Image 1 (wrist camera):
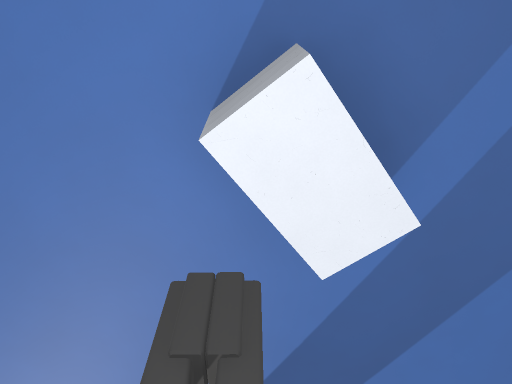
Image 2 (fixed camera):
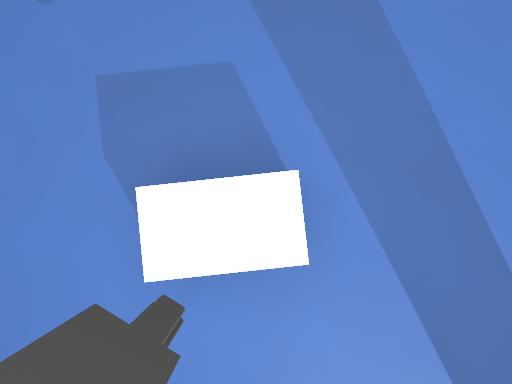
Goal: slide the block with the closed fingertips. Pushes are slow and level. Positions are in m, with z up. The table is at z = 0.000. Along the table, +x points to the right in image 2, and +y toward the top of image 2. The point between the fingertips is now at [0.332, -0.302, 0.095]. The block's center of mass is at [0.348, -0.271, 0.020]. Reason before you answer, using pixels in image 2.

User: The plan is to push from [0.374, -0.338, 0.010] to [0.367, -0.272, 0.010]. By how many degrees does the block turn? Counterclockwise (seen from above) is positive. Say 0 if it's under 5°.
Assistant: Center of mass: [225, 223]
Path: [270, 333] to [258, 224]
Looking along the push, its line passes 0.019 m right of the center of mass.
Pushing on the right turns it counterclockwise.
Answer: 33
